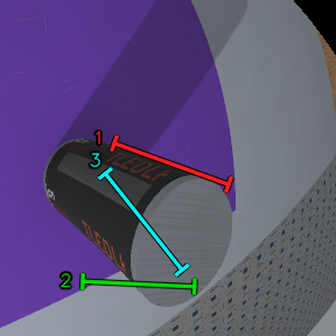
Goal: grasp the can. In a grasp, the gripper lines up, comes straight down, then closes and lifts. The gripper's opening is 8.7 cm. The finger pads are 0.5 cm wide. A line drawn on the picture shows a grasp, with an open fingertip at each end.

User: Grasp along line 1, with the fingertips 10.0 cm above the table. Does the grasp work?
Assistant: No.
